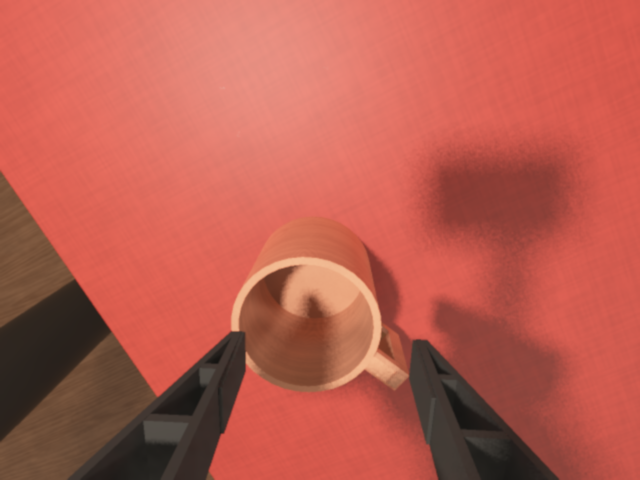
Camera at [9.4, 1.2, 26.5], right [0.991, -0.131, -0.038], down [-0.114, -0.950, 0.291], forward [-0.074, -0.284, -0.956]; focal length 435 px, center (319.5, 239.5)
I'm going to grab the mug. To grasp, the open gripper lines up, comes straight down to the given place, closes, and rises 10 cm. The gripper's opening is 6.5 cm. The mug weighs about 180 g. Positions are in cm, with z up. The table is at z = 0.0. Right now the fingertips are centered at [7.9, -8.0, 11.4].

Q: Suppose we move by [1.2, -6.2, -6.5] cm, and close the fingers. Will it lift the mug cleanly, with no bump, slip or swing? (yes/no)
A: no
